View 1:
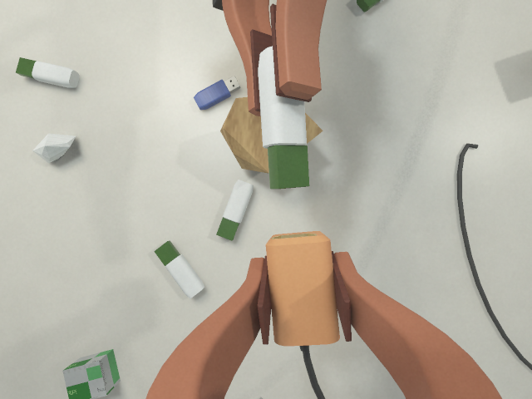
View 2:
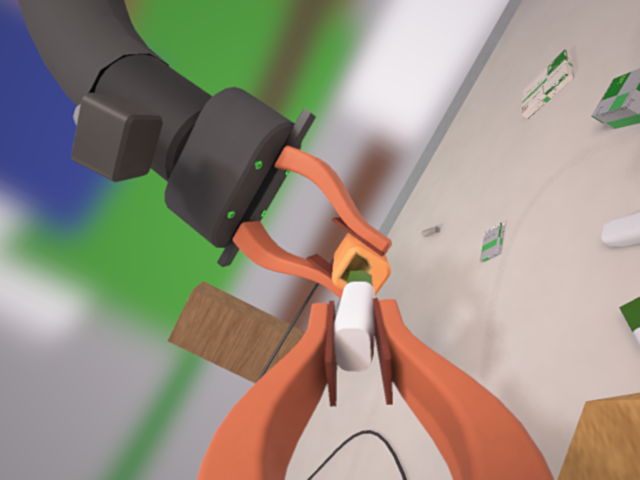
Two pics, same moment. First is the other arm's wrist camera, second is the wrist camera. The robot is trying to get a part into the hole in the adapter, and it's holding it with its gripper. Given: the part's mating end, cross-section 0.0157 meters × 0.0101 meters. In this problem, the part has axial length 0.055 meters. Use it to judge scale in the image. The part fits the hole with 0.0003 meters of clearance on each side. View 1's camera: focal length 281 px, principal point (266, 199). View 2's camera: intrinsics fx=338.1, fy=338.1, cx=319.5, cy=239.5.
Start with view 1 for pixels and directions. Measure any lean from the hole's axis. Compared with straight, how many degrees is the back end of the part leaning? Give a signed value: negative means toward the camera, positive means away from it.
-5.8°
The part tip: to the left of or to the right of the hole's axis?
Left
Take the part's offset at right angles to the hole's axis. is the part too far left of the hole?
yes
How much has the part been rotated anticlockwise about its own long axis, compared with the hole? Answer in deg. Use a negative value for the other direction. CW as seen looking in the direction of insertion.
36.3
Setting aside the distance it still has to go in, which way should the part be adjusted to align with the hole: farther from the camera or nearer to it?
Nearer
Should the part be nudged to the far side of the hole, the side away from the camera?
No
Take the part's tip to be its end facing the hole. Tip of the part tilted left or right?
Left
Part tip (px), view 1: (287, 187)
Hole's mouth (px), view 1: (294, 235)
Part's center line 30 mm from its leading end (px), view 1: (283, 115)
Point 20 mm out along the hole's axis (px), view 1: (289, 187)
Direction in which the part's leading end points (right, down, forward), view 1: [0.06, 1.00, 0.06]
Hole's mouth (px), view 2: (356, 270)
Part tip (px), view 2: (362, 286)
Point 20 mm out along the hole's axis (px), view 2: (357, 285)
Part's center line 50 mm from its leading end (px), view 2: (353, 342)
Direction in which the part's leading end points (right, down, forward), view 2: [0.17, -0.24, 0.96]
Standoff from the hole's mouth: 20.1 mm
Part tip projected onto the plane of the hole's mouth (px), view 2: (360, 271)
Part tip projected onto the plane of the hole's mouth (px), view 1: (291, 235)
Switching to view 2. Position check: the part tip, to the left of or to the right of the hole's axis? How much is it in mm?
Right, 1.9 mm
